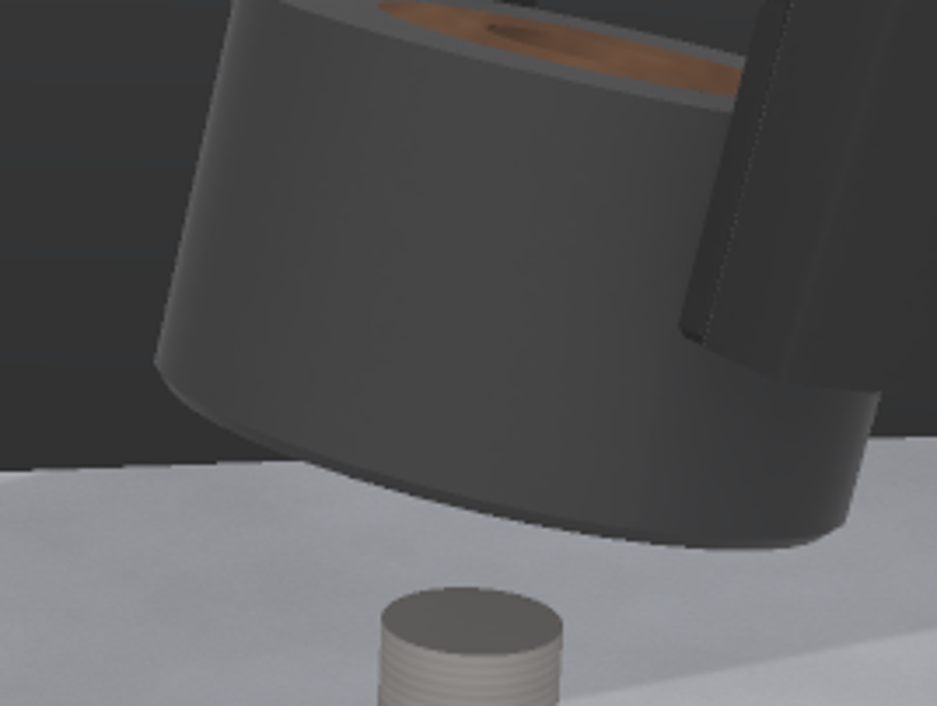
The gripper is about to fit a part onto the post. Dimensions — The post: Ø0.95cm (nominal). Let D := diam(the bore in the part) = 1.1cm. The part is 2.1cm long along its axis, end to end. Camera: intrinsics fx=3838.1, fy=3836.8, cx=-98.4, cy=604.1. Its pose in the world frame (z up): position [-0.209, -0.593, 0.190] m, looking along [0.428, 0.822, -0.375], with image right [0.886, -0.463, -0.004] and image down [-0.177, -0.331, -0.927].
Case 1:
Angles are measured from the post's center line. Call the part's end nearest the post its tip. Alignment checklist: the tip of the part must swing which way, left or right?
right

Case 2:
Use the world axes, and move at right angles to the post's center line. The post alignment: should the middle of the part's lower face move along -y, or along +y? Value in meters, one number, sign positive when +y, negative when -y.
0.0004

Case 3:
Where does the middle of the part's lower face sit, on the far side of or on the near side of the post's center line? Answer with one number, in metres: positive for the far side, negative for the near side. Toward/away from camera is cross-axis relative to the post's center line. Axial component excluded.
-0.0001

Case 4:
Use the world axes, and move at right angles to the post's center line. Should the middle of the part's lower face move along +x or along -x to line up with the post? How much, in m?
0.0005 m -x

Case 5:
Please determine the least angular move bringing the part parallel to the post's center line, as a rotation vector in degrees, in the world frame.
[1, -13, 0]

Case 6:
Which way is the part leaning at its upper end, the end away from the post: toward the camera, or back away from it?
Back away from it

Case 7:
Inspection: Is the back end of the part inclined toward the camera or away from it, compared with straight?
The back end is inclined 8° away from the camera.

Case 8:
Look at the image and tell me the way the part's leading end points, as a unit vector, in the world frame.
[-0.23, -0.01, -0.97]
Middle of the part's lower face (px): [494, 446]
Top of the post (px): [472, 620]
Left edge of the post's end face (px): [381, 615]
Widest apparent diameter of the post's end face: 182 px
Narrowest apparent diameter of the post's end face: 68 px
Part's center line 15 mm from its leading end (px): [563, 163]
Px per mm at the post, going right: 19.2
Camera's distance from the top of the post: 20.4 cm
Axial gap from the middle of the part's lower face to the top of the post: 0.0098 m
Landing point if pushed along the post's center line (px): [484, 622]
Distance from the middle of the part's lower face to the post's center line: 0.0006 m
